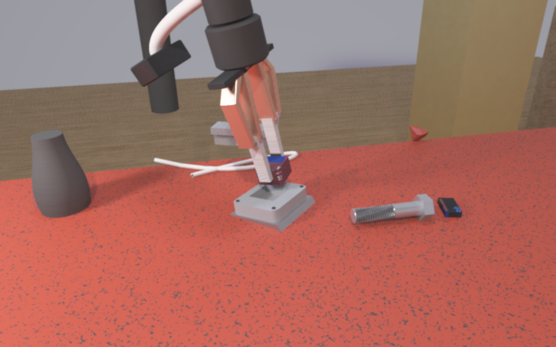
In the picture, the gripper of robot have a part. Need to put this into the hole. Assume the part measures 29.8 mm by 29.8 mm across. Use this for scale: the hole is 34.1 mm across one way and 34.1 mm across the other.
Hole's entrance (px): (269, 192)
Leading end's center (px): (275, 177)
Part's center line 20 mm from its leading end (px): (271, 163)
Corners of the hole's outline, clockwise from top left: (248, 196), (265, 184), (289, 188), (273, 200)
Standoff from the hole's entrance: 10 mm
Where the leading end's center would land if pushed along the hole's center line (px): (276, 186)

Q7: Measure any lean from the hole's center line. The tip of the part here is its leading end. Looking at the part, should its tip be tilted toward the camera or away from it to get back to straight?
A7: toward

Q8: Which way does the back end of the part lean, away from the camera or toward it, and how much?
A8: Toward the camera, 9 degrees.

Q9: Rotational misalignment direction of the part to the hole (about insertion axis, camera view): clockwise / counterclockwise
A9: counterclockwise

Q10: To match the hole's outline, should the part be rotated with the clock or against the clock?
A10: with

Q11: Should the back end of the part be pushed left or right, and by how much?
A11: Right, 7°

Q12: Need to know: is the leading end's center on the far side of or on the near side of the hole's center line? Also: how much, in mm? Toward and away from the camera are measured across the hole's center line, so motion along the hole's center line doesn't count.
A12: Hard to tell from this view: probably between 6 mm to the far side and 18 mm to the far side. A closer look or another angle would help.

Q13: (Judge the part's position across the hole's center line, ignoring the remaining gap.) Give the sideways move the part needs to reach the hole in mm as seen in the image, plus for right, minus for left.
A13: -9 mm

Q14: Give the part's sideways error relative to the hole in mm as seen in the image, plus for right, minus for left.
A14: +9 mm
